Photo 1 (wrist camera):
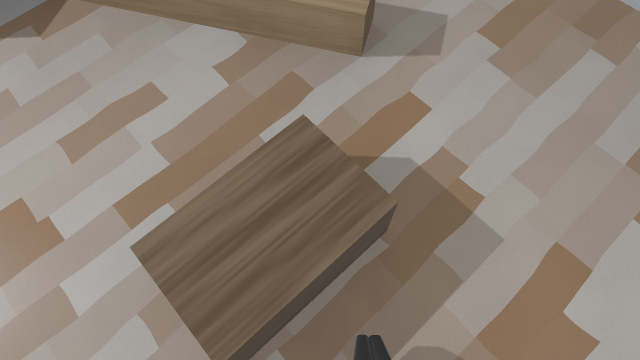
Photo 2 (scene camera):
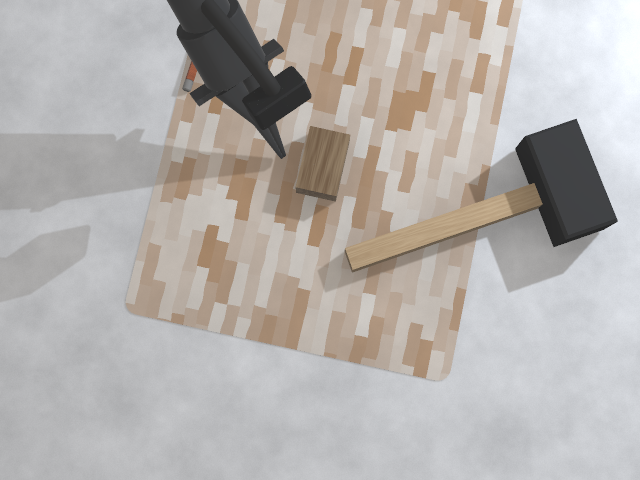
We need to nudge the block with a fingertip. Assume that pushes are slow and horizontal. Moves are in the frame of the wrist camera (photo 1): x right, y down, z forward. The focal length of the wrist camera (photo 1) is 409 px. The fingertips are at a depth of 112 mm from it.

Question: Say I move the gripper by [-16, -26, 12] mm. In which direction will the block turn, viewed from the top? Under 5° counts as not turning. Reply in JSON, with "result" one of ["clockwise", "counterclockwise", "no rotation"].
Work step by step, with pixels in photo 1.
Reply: The push goes from [368, 347] to [309, 245].
In photo 1, it goes mostly up.
The center of mass is at [272, 238].
The push's line passes right of the center of mass.
Pushing up, right of the center of mass, turns it counterclockwise.
Answer: {"result": "counterclockwise"}
